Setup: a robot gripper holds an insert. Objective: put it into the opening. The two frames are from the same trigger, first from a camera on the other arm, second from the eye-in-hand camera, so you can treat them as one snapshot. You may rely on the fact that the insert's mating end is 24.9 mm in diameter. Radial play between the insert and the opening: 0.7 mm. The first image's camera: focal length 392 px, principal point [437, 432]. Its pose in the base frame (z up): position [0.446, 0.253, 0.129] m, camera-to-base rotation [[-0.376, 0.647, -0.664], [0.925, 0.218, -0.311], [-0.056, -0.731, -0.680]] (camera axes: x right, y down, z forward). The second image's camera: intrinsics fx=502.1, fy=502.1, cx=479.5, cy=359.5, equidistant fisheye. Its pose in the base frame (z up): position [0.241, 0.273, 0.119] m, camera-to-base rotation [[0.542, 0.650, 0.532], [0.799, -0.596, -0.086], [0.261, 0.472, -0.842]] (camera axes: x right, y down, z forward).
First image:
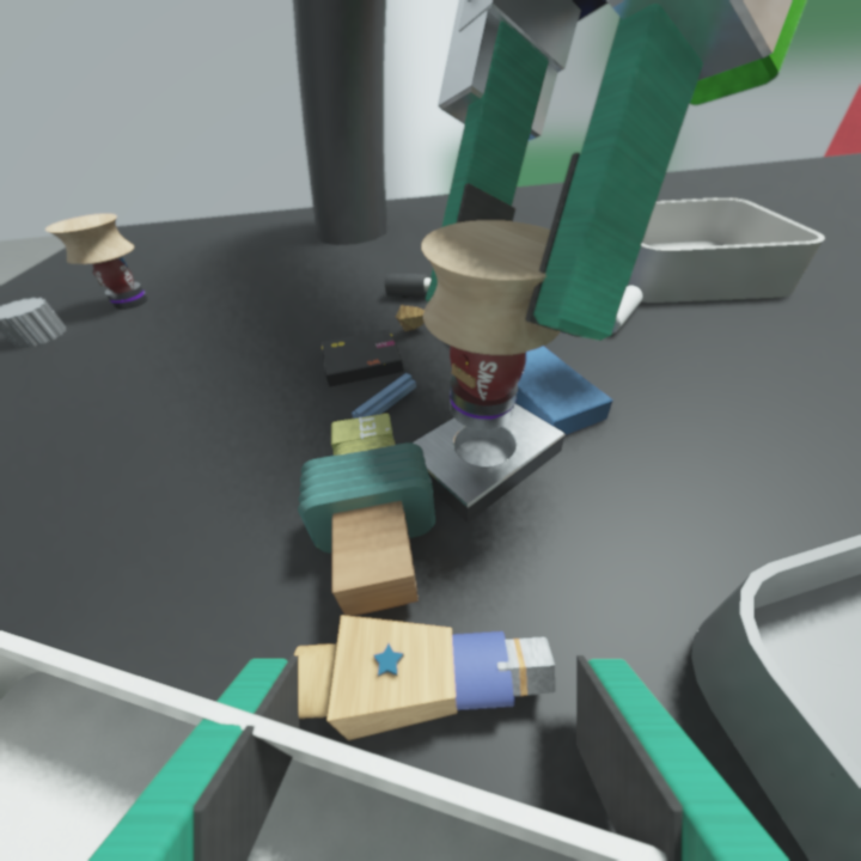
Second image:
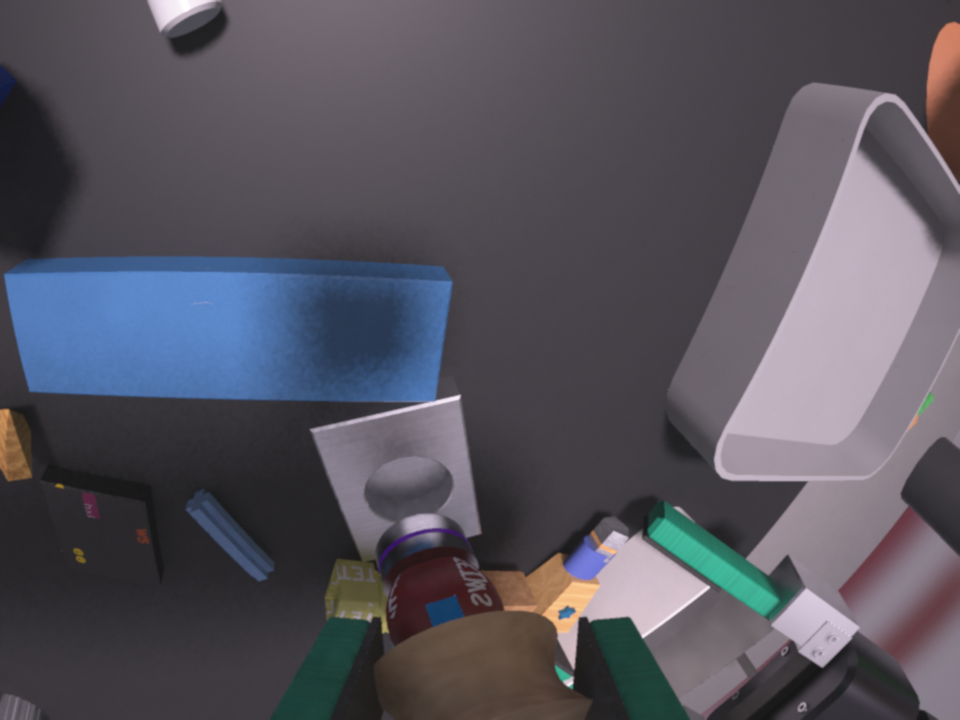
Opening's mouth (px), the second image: [409, 491]
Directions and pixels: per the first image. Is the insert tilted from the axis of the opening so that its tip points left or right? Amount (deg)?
Left, 4°
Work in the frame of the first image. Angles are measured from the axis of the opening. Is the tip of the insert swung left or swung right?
It's swung left.
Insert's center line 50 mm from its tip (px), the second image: [480, 707]
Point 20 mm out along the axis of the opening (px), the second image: [421, 542]
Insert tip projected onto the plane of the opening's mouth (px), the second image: [408, 497]
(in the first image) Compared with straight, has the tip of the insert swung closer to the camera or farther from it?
farther
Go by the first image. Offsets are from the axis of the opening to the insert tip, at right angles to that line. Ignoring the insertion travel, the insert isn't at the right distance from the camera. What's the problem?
It's too close to the camera.
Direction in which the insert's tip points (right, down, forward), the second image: [-0.33, -0.43, 0.84]
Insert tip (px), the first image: [481, 409]
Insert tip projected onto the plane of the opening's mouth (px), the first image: [480, 444]
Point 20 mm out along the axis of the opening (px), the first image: [485, 406]
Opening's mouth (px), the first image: [484, 442]
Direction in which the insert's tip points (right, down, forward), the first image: [-0.01, 0.71, 0.71]
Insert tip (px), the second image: [419, 545]
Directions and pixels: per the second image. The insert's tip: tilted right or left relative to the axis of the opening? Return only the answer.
Left
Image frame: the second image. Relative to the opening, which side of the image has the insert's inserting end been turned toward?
Left
